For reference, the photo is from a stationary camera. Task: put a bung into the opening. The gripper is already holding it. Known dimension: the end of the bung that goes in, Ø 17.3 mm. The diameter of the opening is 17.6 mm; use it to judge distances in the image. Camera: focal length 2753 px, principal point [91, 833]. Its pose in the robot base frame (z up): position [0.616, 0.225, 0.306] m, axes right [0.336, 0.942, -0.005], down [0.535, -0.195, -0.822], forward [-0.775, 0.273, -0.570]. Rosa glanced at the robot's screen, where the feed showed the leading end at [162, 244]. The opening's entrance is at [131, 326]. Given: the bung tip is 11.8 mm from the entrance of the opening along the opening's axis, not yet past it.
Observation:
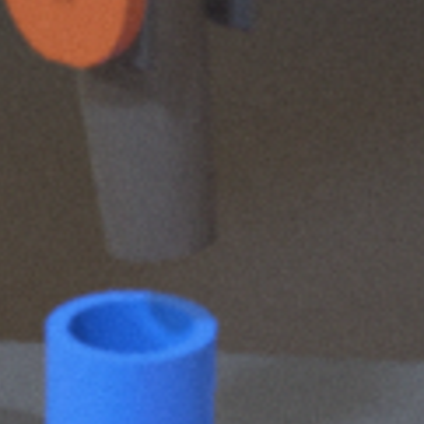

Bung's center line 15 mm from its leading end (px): [150, 132]
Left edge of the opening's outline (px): [66, 326]
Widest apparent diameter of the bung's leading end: 109 px
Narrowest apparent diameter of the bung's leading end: 30 px
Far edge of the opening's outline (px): [131, 300]
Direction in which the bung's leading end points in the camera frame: [0.12, 0.88, 0.46]
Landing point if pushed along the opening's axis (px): [162, 326]
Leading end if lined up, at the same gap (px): [131, 244]
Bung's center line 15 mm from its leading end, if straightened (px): [164, 136]

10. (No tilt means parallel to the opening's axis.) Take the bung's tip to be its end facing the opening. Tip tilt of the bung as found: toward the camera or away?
As found, the tip is tilted 7° toward the camera.

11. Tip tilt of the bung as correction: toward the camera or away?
As correction, the tip should be tilted 7° away from the camera.

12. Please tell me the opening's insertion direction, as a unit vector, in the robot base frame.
[0.00, 0.00, -1.00]

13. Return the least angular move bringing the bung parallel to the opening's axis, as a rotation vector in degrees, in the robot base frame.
[-4, 9, 0]

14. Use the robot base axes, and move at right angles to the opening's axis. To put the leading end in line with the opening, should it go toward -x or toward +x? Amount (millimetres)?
1 mm -x

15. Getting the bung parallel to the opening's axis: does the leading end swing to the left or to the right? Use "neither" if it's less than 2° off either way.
Left

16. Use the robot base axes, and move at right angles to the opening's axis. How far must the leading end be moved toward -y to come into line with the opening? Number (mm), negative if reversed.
4
